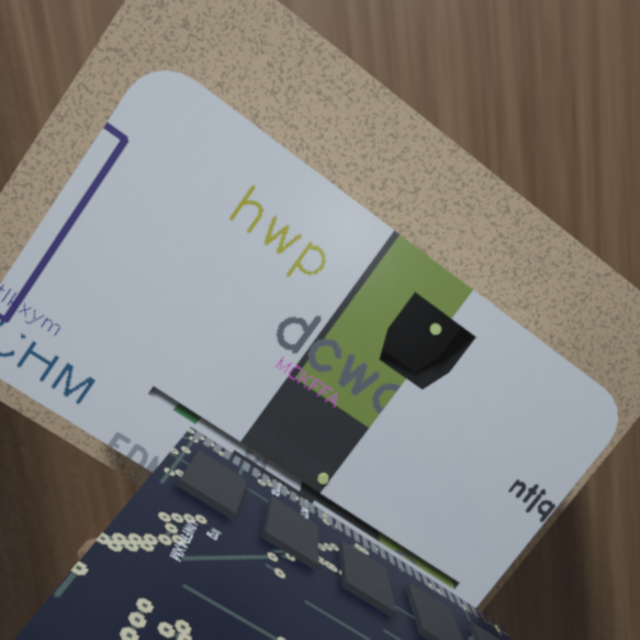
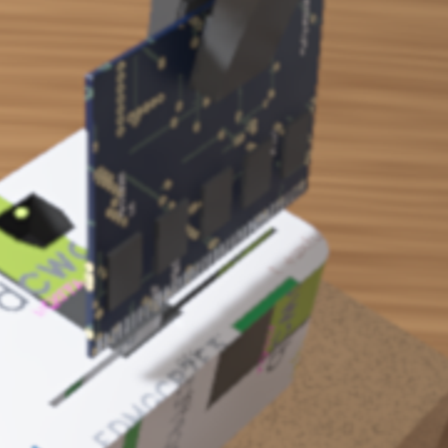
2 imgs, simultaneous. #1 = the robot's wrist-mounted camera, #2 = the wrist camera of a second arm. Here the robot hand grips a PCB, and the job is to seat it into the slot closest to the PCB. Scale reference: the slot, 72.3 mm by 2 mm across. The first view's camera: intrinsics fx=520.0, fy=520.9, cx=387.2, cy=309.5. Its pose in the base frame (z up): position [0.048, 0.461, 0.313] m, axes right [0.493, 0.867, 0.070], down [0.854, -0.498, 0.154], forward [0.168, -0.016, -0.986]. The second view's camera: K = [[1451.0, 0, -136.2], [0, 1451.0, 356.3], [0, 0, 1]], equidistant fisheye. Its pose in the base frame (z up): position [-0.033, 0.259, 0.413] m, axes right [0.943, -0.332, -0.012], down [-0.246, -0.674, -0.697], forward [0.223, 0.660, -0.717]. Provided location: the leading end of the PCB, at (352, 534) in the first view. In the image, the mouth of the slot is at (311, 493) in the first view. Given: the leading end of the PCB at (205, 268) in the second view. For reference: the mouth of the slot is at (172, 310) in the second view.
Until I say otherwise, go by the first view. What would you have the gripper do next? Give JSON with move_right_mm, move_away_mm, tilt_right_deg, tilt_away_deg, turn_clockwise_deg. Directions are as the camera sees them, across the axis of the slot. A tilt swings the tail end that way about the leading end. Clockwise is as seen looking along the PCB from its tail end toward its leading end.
{"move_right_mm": -8.3, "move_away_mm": -5.2, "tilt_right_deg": -4, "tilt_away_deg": 6, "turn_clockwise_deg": 0}
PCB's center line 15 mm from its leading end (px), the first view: (360, 579)
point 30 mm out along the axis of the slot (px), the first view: (295, 602)
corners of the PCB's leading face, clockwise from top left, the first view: (198, 430), (496, 620), (492, 627), (192, 438)
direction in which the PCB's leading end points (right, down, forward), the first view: [-0.14, -0.06, 0.99]
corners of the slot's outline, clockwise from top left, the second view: (50, 400), (268, 228), (276, 232), (58, 405)
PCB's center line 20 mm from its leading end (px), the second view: (210, 184)
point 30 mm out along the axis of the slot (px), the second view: (193, 191)
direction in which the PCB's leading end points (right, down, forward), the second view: [0.10, 0.76, 0.65]
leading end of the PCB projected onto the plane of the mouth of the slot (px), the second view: (202, 286)
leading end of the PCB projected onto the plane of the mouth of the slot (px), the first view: (352, 519)

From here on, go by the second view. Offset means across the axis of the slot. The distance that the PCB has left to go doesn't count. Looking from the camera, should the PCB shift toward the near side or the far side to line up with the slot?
Near side

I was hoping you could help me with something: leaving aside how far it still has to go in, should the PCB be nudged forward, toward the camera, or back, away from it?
forward
